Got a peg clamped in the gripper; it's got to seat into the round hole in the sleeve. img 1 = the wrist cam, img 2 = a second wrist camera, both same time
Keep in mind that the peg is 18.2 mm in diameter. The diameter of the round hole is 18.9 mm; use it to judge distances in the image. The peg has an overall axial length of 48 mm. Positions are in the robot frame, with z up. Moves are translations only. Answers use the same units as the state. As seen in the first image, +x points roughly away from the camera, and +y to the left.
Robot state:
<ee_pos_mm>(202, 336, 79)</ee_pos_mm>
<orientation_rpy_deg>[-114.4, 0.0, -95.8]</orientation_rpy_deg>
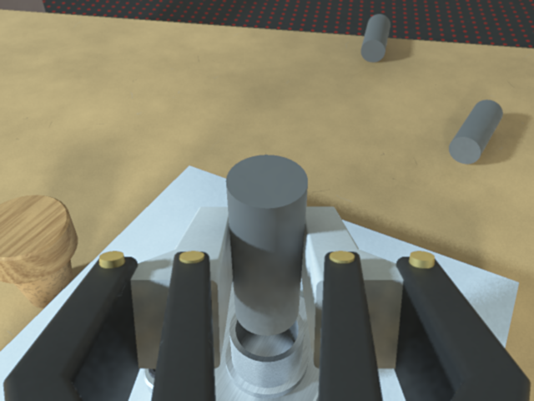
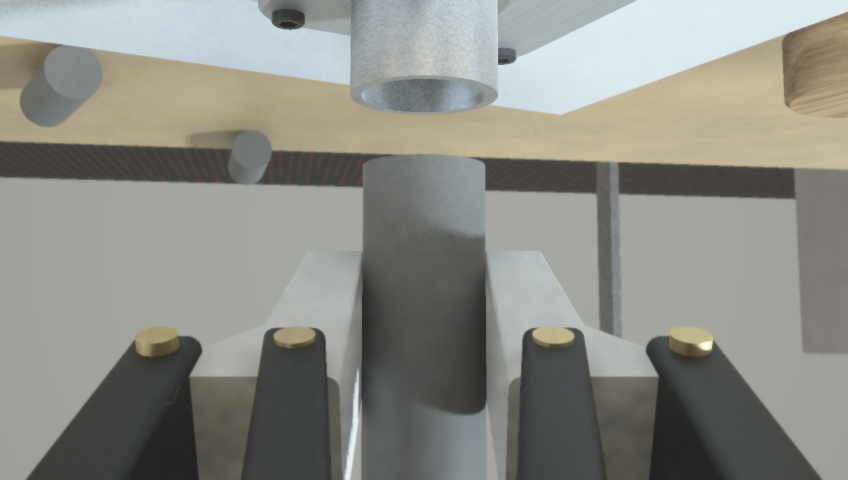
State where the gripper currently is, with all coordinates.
(202, 336, 79)
